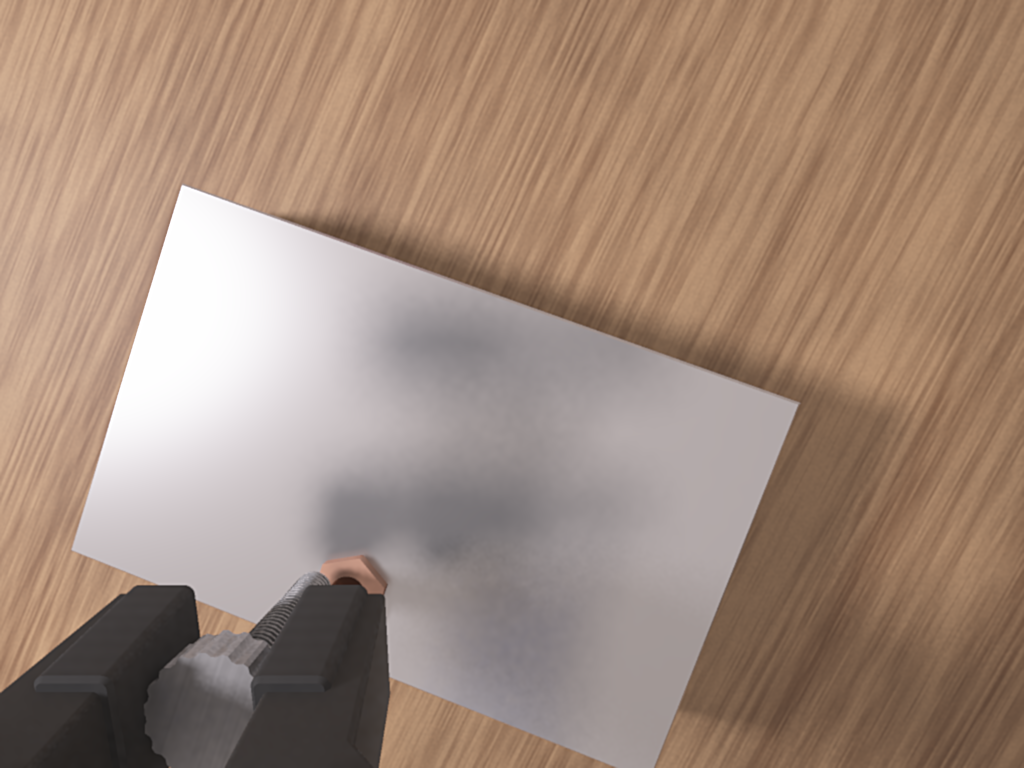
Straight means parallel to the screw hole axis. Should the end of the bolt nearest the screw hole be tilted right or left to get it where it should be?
right
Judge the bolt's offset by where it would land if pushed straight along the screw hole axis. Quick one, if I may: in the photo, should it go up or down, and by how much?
Down, 2.5 mm
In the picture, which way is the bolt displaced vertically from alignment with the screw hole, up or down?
Up
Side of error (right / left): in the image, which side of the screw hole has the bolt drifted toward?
Left
